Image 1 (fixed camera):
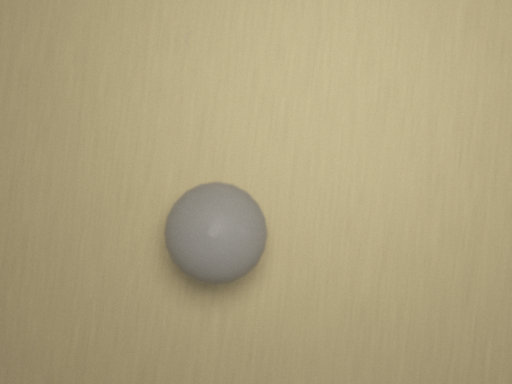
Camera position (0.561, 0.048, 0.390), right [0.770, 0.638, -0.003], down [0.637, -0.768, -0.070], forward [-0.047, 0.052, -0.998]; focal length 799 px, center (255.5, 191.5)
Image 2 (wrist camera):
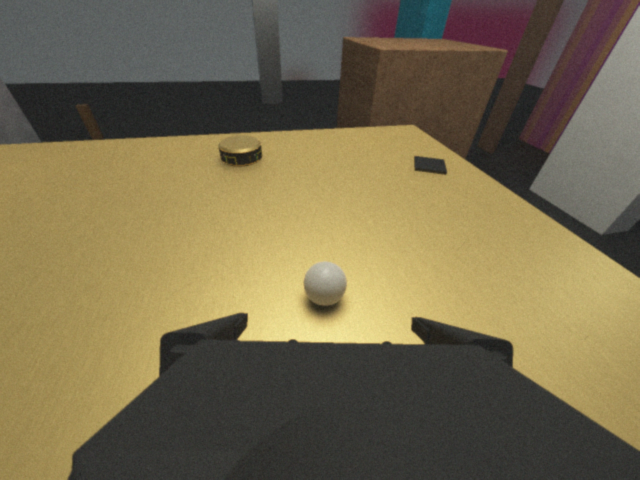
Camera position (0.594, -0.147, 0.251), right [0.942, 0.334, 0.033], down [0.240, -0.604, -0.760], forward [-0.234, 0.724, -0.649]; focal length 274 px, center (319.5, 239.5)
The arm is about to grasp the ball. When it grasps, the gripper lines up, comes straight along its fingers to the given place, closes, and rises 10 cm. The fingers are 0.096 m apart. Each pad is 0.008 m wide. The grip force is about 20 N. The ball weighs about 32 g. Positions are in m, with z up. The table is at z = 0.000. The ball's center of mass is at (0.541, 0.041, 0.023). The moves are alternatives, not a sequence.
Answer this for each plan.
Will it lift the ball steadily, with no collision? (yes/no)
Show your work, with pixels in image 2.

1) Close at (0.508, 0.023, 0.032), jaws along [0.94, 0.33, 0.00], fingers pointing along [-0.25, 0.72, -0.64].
Open fingertips: (243, 279) and (335, 281)
Their height above the table: 0.032 m
Way in: a finger hits the ball at (337, 286).
Answer: no

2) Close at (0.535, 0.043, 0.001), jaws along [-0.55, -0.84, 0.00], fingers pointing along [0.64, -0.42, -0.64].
Open fingertips: (283, 314) and (350, 274)
Their height above the table: 0.001 m
Way in: a finger hits the table at (281, 311).
Answer: no

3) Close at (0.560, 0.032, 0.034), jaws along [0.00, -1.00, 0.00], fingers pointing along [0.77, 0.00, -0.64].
Open fingertips: (325, 326) and (352, 256)
Their height above the table: 0.034 m
Way in: clear.
The fingers overlap it by 0.024 m from their tips.
They meet a corner or a slope.
That's too steep for friction to hold.
Answer: no

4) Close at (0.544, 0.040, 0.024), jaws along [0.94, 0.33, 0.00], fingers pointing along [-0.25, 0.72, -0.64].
Open fingertips: (282, 283) and (372, 285)
Their height above the table: 0.024 m
Way in: clear.
The fingers overlap it by 0.022 m from their tips.
Width at the pads: 0.046 m
Once gripped, the pads press on it about 10° from head-on.
Weight: about 32 g
Center of mass: (325, 283)
The pads can hold that.
Answer: yes

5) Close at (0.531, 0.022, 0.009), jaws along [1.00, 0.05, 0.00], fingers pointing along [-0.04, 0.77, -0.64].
Open fingertips: (269, 290) and (354, 313)
Their height above the table: 0.009 m
Way in: clear.
The fingers overlap it by 0.010 m from their tips.
They only catch its edge, so the first finger pushes it aside.
Answer: no

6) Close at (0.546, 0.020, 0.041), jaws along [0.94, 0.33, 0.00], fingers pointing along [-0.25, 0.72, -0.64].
Open fingertips: (275, 286) and (372, 289)
Their height above the table: 0.041 m
Way in: clear.
Between the pads: nothing. They close 0.003 m short of it.
Answer: no
